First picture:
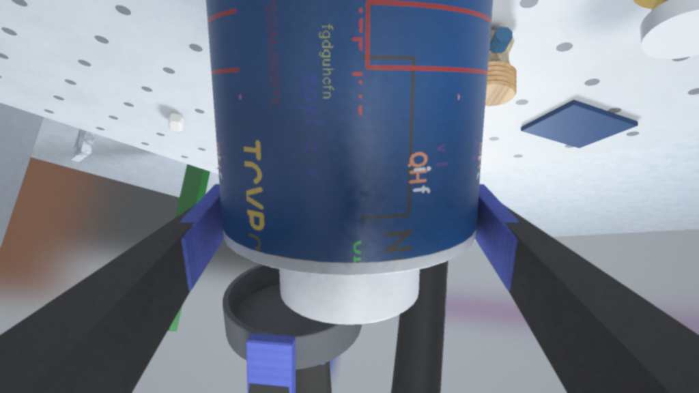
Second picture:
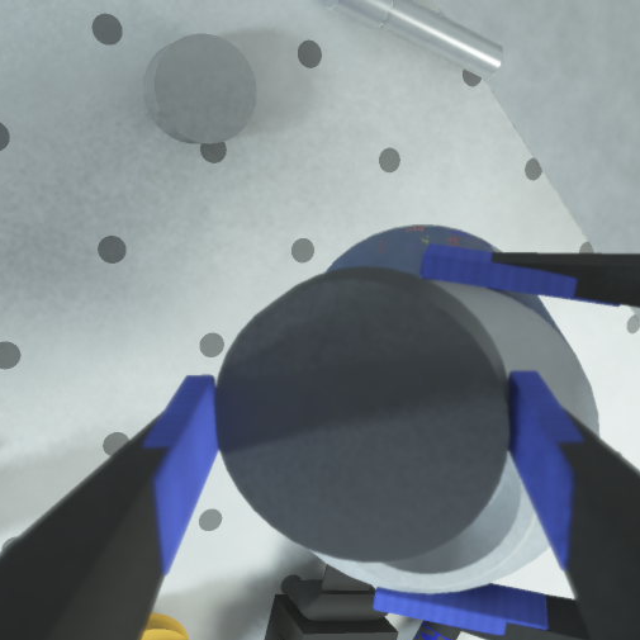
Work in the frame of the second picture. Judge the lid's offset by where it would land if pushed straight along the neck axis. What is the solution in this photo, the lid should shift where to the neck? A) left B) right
B
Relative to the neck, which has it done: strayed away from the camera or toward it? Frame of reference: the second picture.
toward
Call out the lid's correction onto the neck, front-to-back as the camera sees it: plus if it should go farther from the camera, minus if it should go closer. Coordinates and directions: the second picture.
+21.9 mm
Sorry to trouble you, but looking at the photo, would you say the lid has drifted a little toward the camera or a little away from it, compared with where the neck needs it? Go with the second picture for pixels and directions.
toward
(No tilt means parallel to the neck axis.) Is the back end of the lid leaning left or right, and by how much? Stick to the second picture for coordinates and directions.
Left, 8°
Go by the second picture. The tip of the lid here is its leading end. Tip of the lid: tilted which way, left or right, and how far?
8° to the right
